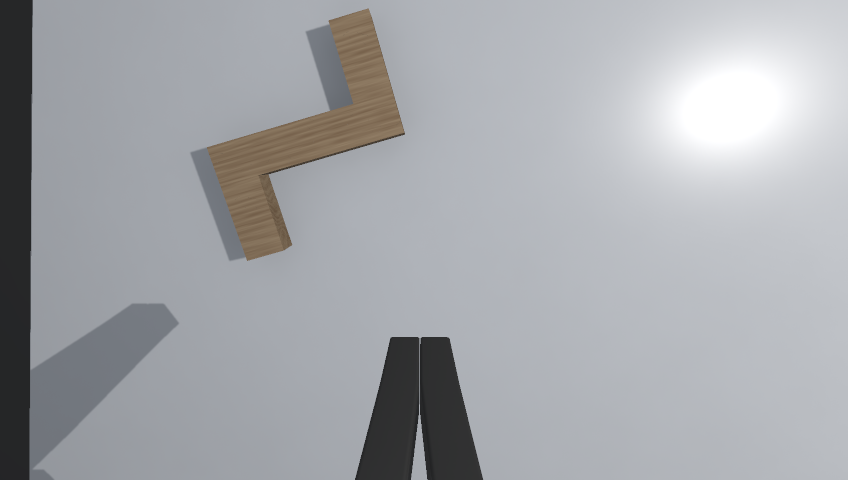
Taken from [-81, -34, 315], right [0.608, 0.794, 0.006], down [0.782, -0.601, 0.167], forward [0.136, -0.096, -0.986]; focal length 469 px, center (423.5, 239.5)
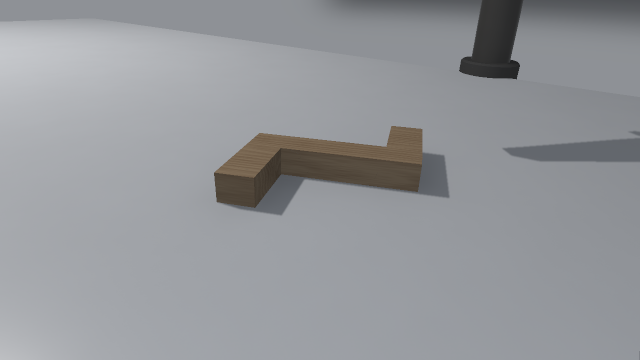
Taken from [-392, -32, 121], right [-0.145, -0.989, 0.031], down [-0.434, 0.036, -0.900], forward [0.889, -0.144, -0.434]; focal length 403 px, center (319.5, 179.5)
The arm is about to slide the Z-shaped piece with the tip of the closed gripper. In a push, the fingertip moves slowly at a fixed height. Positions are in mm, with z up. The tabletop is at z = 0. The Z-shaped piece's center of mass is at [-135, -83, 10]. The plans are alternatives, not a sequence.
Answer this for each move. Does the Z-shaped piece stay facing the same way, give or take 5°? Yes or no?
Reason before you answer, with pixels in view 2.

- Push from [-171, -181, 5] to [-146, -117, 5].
Center of mass: [333, 160]
Path: [487, 184] to [383, 172]
Looking along the push, its line passes 2 mm right of the center of mass.
That leaves almost no lever to turn it.
Answer: Yes

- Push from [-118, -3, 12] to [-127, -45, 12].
Center of mass: [333, 160]
Path: [218, 152] to [278, 155]
Looking along the push, its line passes 1 mm left of the center of mass.
That leaves almost no lever to turn it.
Answer: Yes
